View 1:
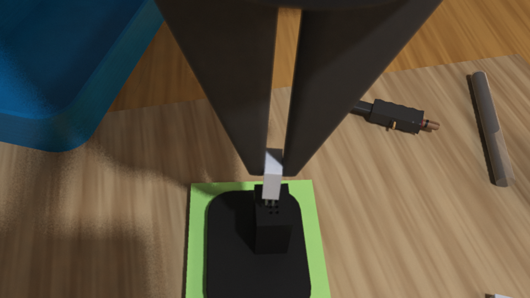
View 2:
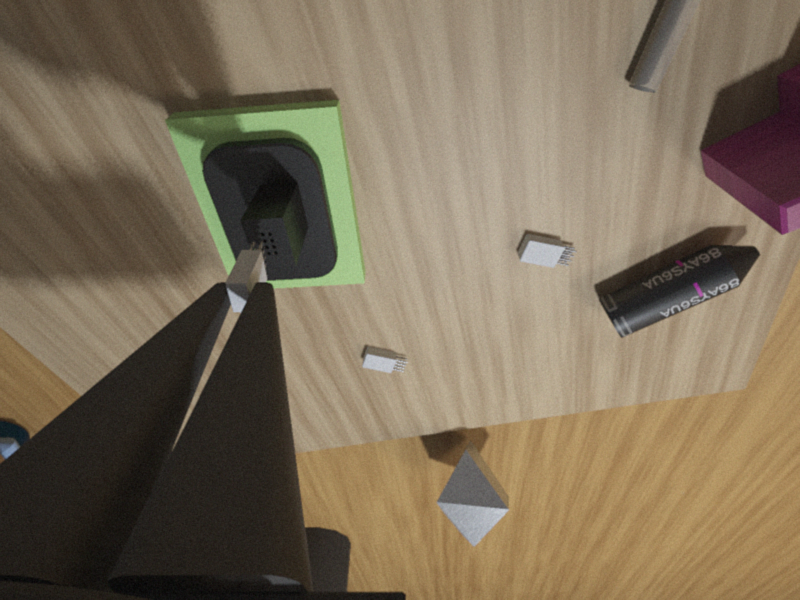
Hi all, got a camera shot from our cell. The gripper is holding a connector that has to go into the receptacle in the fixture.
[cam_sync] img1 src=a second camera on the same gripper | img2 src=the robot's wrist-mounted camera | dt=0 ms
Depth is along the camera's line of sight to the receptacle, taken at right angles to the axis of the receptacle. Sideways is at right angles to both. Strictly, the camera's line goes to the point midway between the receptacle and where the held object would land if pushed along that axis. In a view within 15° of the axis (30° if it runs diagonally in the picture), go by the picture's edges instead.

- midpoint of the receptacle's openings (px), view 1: (273, 203)
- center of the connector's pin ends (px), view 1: (269, 196)
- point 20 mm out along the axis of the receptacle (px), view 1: (276, 176)
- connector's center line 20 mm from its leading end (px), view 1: (273, 166)
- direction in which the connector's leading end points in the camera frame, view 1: [-0.05, 0.61, 0.79]
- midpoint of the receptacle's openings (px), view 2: (269, 244)
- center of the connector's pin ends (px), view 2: (260, 252)
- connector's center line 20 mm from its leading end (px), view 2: (243, 290)
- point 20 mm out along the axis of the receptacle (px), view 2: (253, 279)
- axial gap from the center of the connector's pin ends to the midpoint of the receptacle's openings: 6 mm
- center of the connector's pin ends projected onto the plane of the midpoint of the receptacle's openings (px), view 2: (264, 243)
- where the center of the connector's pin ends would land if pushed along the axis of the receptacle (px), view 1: (269, 203)

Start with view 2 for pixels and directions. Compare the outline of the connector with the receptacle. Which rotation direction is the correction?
Counterclockwise

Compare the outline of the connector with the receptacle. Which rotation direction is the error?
Clockwise
